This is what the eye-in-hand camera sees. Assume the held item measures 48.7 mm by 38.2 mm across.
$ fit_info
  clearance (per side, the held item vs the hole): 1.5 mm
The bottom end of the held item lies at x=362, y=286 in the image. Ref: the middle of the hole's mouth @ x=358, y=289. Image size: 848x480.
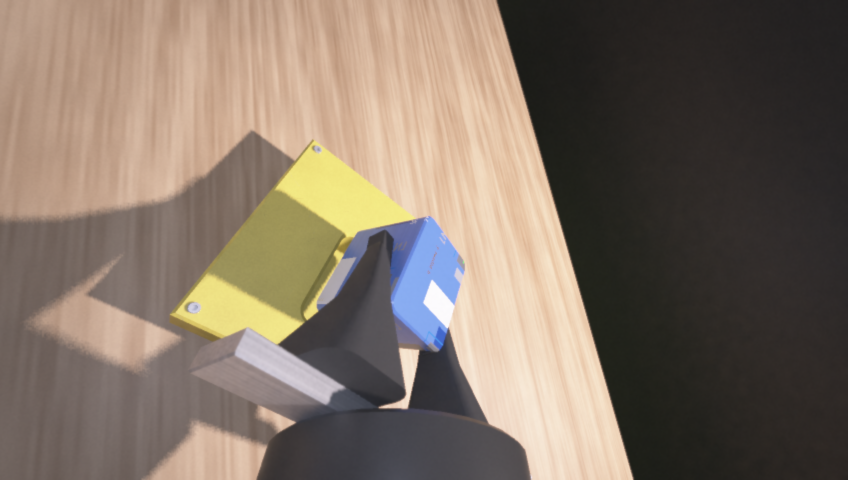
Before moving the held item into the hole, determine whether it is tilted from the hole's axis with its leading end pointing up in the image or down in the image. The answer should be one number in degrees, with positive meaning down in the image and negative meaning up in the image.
-13

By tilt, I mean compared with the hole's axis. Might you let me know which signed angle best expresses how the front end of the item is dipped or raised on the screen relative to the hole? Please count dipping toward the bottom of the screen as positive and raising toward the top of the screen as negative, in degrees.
-13°

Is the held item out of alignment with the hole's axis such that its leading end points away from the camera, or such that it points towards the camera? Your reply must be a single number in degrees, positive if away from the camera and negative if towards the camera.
-13

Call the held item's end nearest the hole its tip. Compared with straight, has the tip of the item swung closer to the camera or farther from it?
closer

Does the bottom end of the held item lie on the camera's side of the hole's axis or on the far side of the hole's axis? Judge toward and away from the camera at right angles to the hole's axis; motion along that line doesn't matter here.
Camera's side

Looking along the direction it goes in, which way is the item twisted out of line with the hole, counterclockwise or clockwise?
It's twisted 2° clockwise out of line.

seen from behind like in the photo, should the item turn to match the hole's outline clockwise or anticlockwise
anticlockwise
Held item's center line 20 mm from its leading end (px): x=391, y=284
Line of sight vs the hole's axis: 28°
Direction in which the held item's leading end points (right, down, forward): [-0.80, 0.13, 0.59]
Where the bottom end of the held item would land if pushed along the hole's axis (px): x=355, y=289
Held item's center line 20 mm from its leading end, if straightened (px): x=381, y=278
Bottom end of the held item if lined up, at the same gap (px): x=365, y=287
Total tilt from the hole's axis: 18°
